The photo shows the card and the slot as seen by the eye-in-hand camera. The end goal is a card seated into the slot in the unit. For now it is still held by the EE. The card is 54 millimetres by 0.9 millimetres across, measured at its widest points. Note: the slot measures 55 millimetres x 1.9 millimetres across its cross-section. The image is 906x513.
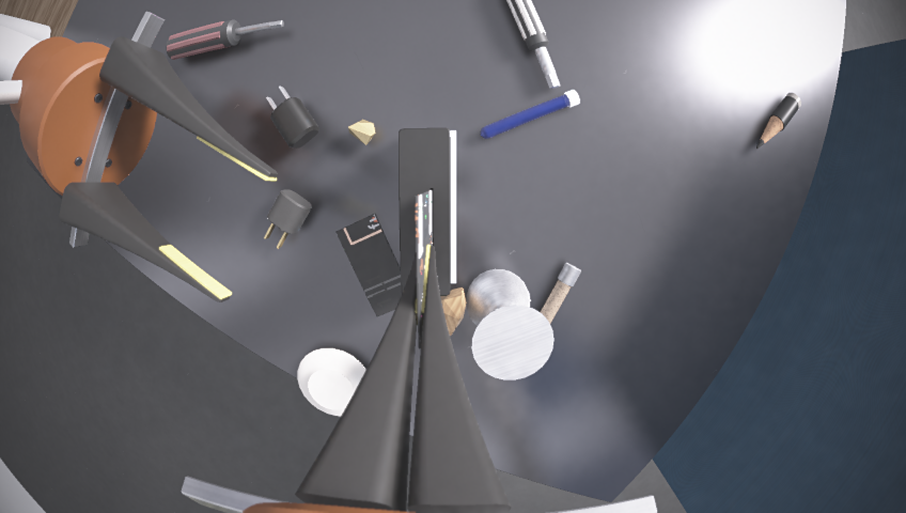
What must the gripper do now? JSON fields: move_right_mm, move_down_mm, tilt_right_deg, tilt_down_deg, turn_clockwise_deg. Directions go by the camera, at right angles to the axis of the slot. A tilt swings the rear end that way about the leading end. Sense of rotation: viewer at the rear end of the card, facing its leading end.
{"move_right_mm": 0.0, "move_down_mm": -0.4, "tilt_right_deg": 0, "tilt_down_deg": 0, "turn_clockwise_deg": 0}

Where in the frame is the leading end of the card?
(431, 238)

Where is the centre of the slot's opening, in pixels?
(431, 236)

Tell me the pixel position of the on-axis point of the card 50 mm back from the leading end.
(425, 255)

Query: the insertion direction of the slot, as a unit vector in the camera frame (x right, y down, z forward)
[0.00, -0.20, 0.98]

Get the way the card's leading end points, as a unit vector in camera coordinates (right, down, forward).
[0.00, -0.20, 0.98]

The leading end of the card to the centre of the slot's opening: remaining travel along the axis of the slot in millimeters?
Unclear when looking along the axis: roughly 0 to 20 mm. A look from the side would settle it.

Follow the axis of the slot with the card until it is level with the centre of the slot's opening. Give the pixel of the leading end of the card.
(431, 237)
